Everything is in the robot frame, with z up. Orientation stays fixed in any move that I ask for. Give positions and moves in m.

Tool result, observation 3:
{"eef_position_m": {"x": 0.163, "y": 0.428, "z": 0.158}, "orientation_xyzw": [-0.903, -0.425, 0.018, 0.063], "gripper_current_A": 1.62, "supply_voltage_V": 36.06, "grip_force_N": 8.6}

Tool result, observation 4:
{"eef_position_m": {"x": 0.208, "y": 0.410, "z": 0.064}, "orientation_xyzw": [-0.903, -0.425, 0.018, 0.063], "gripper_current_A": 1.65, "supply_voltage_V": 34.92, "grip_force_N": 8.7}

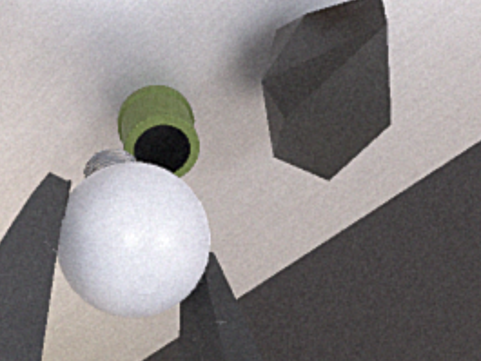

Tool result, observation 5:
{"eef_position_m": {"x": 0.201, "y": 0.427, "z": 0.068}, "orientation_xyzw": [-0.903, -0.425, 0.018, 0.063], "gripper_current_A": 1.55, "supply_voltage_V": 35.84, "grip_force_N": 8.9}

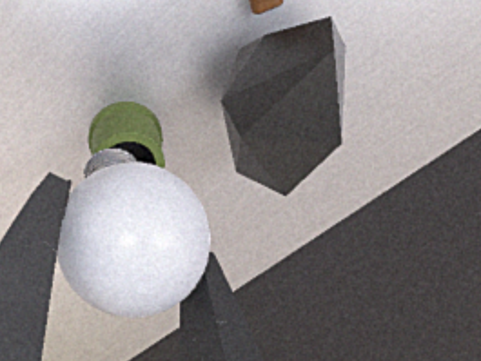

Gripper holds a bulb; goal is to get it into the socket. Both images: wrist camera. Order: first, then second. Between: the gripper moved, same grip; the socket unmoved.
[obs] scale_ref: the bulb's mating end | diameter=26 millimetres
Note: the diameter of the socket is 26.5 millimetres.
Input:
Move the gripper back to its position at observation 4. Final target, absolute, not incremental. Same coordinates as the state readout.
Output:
{"x": 0.208, "y": 0.410, "z": 0.064}
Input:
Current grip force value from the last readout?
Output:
8.9 N
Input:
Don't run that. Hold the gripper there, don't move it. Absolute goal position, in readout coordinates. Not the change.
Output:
{"x": 0.201, "y": 0.427, "z": 0.068}
